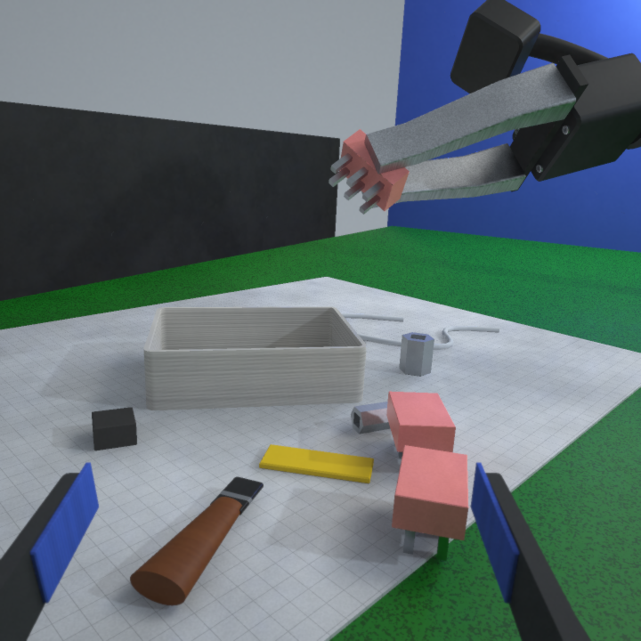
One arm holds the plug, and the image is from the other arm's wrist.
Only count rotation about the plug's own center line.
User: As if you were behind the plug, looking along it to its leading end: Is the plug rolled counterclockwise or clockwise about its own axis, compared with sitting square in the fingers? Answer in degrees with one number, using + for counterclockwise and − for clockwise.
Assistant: 0
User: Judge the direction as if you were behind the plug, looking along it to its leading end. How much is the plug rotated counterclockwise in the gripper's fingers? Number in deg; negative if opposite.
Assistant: 0
